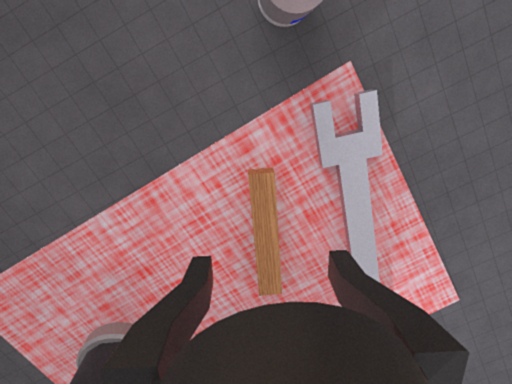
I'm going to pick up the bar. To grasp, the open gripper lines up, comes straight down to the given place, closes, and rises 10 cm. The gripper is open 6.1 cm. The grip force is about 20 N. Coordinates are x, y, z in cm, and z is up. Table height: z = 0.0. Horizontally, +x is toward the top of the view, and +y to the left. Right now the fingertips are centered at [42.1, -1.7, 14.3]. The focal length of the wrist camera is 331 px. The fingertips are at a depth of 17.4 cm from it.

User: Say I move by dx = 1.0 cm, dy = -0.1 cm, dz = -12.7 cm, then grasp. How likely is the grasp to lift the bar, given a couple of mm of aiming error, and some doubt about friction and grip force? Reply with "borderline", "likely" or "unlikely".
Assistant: borderline
